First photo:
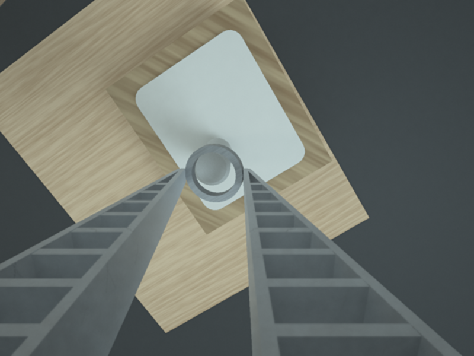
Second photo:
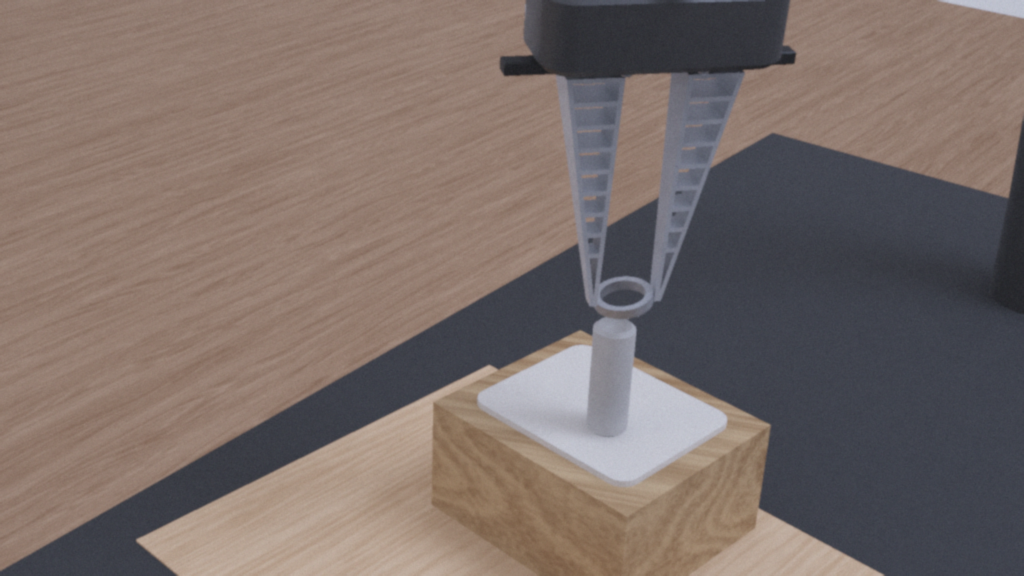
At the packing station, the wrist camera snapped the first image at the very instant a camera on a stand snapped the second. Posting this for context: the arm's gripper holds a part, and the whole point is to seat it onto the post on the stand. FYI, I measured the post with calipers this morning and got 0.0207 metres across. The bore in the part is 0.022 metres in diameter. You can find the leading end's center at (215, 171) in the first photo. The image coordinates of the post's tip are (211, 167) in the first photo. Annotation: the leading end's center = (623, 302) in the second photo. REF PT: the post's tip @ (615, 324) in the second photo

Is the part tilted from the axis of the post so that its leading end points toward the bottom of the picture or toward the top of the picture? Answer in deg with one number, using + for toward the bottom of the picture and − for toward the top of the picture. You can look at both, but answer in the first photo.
-4

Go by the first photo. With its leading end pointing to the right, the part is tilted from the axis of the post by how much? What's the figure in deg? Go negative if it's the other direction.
10

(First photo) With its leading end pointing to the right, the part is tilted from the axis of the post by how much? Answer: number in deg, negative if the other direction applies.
10

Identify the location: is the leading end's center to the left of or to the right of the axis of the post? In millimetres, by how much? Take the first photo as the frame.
right, 3.4 mm

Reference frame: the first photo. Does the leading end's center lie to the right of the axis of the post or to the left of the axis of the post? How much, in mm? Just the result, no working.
right, 3.4 mm

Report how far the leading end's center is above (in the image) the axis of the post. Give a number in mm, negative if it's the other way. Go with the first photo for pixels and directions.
0.3

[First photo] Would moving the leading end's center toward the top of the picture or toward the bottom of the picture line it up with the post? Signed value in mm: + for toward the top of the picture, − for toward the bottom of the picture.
-0.3
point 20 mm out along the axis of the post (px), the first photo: (207, 176)
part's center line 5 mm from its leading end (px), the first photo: (213, 174)
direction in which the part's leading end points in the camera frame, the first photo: [0.17, -0.29, 0.94]
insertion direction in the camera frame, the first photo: [0.00, -0.23, 0.97]
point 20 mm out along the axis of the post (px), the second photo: (618, 288)
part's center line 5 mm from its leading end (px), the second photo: (622, 293)
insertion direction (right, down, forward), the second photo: [-0.04, 0.89, 0.46]
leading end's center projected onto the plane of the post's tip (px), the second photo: (621, 323)
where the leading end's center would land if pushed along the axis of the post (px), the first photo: (217, 167)
